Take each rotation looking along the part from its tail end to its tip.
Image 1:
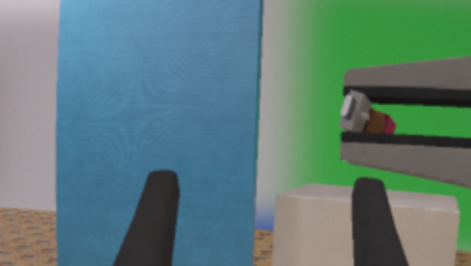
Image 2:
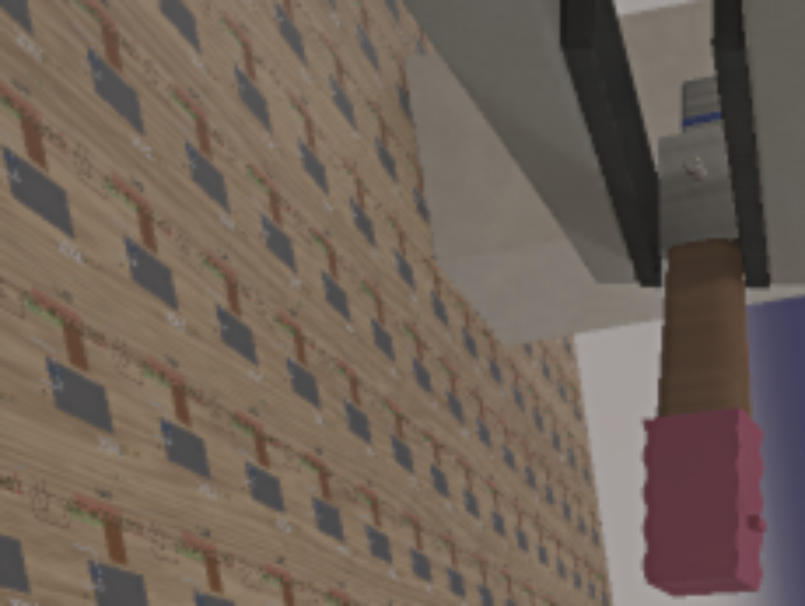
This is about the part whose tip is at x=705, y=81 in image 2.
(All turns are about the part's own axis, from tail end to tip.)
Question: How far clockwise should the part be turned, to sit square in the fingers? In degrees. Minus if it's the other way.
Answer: 16
